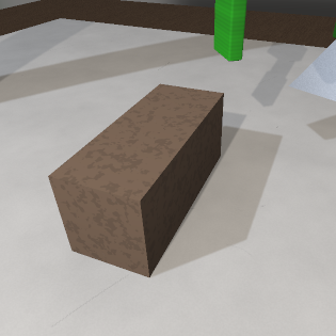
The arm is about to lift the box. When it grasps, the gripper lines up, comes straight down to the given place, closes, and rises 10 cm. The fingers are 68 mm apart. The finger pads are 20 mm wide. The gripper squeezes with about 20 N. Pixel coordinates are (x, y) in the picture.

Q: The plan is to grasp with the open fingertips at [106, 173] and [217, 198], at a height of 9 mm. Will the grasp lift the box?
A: Yes
